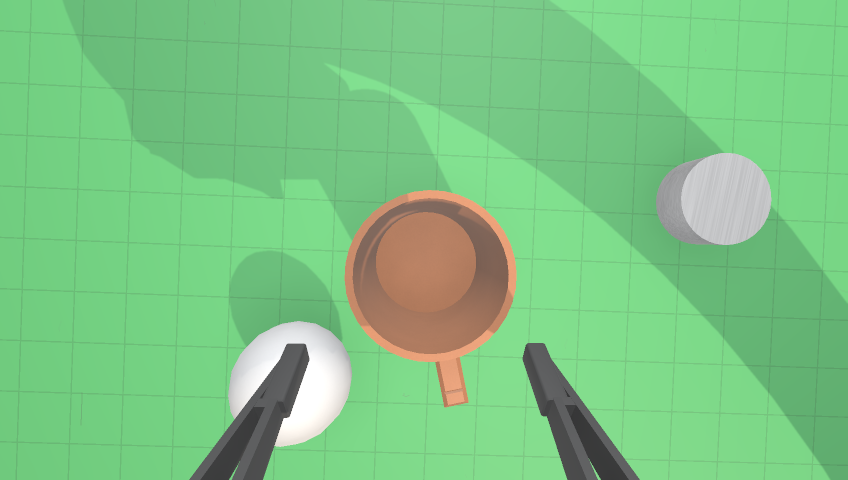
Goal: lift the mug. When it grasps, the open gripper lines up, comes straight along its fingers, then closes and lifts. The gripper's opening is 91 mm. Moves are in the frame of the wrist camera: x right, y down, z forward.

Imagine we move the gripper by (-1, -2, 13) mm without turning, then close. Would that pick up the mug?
No.

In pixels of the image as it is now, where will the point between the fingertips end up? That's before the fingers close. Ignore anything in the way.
(416, 337)

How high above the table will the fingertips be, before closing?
74 mm
